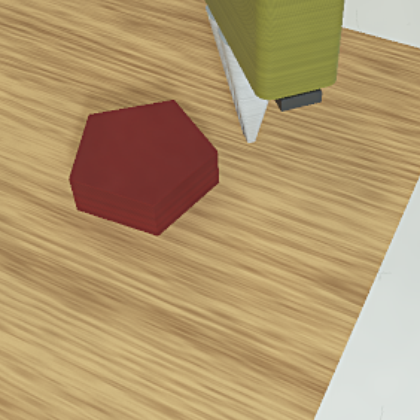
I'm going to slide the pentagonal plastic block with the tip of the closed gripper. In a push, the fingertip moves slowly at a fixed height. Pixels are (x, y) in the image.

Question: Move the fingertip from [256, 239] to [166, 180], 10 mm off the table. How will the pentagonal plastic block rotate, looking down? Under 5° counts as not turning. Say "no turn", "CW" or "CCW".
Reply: no turn
